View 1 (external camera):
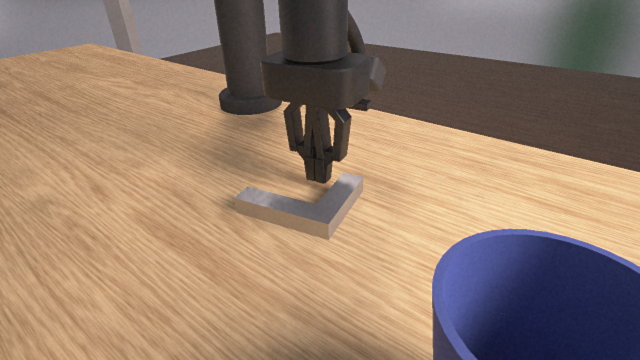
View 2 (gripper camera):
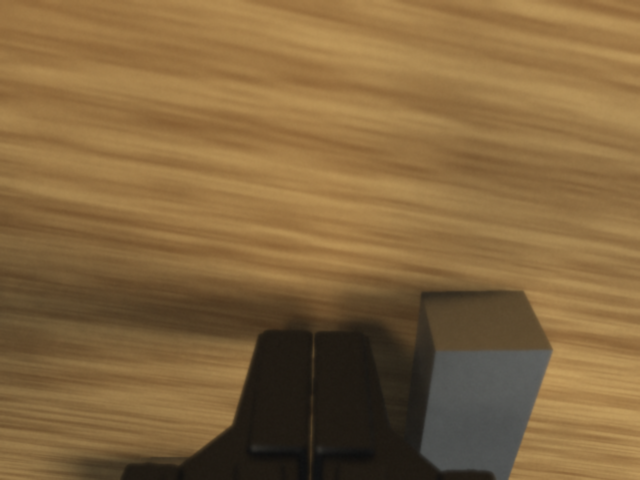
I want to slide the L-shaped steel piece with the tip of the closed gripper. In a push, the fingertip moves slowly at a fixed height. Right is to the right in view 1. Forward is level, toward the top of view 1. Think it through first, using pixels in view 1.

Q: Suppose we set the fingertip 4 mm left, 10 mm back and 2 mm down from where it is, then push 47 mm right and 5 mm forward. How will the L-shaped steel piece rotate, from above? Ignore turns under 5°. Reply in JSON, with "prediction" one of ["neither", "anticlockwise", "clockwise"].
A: Center of mass: [307, 205]
Path: [313, 185] to [364, 181]
Looking along the push, its line passes 32 mm left of the center of mass.
Pushing on the left turns it clockwise.
Answer: {"prediction": "clockwise"}
